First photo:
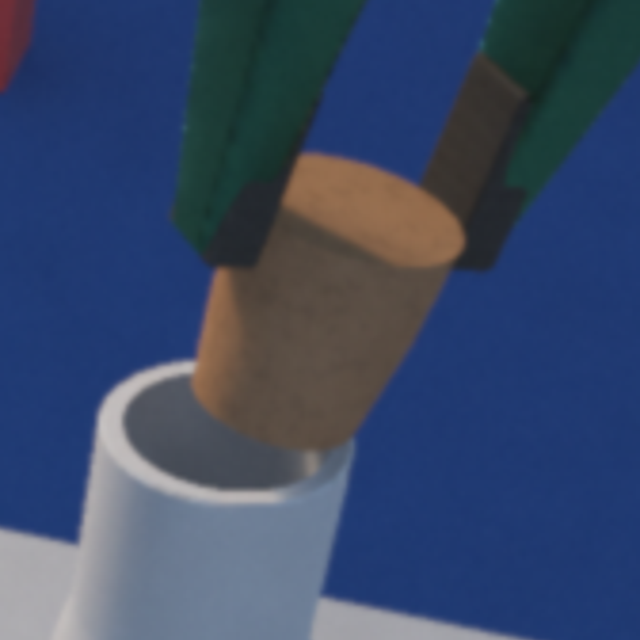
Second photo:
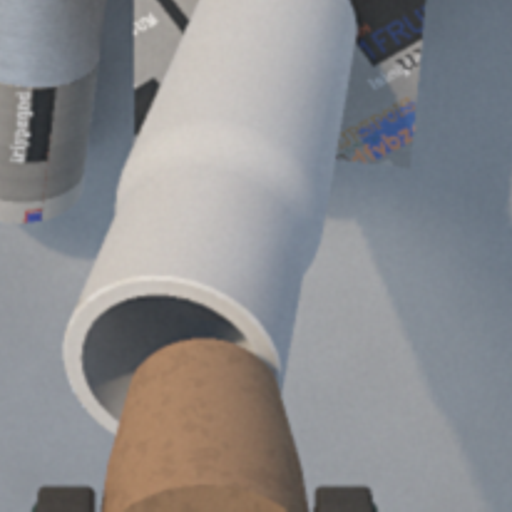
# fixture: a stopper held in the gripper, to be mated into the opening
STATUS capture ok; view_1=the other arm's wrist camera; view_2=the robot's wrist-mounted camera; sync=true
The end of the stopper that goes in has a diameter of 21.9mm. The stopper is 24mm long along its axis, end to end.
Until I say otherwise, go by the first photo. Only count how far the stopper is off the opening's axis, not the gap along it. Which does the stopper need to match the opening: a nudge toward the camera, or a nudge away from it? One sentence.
It needs a nudge toward the camera.

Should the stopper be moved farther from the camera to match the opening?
No

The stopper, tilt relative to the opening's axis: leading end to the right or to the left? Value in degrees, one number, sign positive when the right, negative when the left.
-9.3

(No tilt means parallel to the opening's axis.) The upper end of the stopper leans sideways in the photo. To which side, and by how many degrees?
Right, 9.3°

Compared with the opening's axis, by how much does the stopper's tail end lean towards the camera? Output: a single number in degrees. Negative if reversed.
-5.4
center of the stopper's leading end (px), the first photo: [274, 402]
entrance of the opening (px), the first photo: [226, 430]
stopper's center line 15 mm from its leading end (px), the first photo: [322, 285]
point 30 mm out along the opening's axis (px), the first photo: [272, 192]
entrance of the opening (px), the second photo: [170, 371]
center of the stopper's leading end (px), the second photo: [203, 400]
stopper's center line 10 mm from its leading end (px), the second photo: [204, 464]
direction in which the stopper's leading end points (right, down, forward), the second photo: [0.00, -0.38, 0.93]
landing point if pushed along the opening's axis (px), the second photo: [208, 381]
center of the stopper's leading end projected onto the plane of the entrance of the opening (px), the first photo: [269, 427]
